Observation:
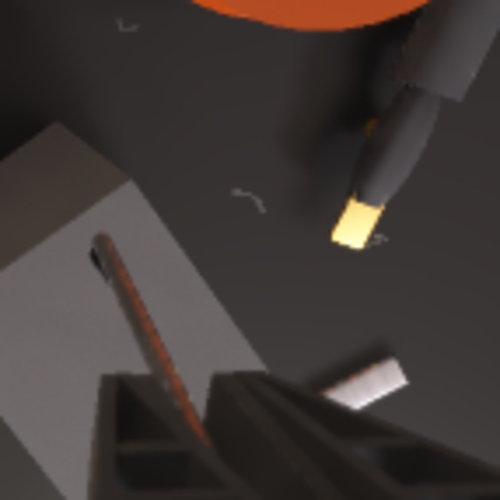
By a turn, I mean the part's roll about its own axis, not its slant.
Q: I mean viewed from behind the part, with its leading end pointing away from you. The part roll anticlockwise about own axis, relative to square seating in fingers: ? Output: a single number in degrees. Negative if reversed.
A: 31
